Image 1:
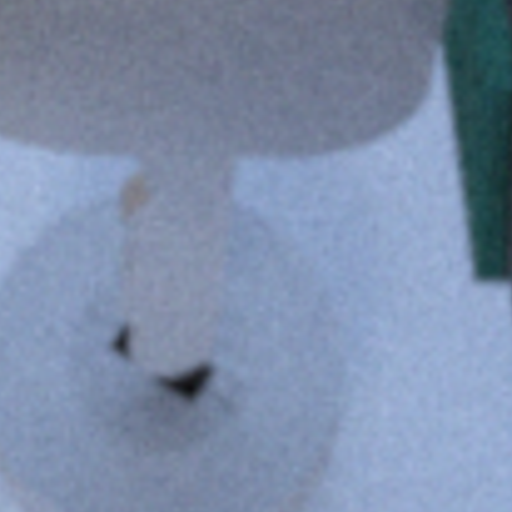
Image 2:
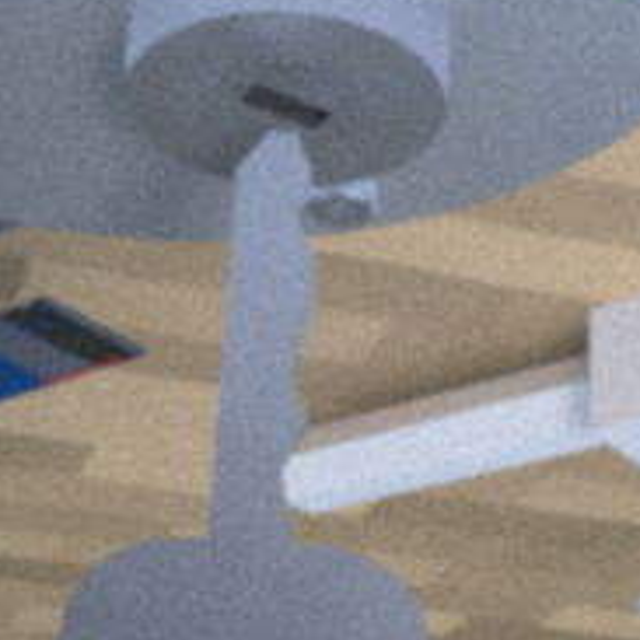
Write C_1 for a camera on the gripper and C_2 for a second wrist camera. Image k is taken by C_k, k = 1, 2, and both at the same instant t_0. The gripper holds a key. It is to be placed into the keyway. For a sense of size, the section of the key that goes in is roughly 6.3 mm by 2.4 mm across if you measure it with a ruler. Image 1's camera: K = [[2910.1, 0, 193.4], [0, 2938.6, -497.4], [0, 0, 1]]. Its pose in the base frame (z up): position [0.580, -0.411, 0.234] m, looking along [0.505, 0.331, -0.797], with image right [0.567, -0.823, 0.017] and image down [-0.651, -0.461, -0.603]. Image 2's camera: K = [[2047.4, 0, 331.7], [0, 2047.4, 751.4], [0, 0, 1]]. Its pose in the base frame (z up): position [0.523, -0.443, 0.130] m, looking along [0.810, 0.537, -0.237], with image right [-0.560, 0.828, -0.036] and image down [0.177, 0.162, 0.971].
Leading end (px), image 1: (161, 357)
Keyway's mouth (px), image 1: (162, 358)
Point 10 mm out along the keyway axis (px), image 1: (163, 299)
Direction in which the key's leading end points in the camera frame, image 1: [-0.05, 0.63, 0.77]
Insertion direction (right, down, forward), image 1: [-0.02, 0.60, 0.80]
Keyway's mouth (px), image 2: (285, 106)
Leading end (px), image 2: (283, 140)
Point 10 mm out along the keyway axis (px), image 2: (280, 228)
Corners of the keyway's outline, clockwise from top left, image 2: (237, 99), (257, 82), (333, 112), (312, 128)
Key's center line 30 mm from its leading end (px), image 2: (254, 531)
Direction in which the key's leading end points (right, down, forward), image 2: [0.06, -0.98, 0.20]
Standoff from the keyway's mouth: 4 mm
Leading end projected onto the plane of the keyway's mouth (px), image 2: (285, 96)
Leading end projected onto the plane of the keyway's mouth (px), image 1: (161, 378)
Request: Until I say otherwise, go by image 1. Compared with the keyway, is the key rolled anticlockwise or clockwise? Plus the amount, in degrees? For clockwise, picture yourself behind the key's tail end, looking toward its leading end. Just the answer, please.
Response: Anticlockwise, 34.6°
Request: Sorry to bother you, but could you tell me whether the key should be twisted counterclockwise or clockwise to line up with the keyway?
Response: Clockwise
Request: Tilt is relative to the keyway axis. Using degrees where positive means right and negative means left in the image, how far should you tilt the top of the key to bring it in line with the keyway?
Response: -1.6°
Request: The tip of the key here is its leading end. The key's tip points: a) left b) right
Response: a
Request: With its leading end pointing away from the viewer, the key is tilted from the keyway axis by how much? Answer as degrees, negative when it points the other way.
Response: -2.2
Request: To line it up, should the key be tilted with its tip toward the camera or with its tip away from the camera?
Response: Tilt it 2.2° with its tip away from the camera.
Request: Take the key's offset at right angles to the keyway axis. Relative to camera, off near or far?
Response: Near
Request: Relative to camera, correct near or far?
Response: Far
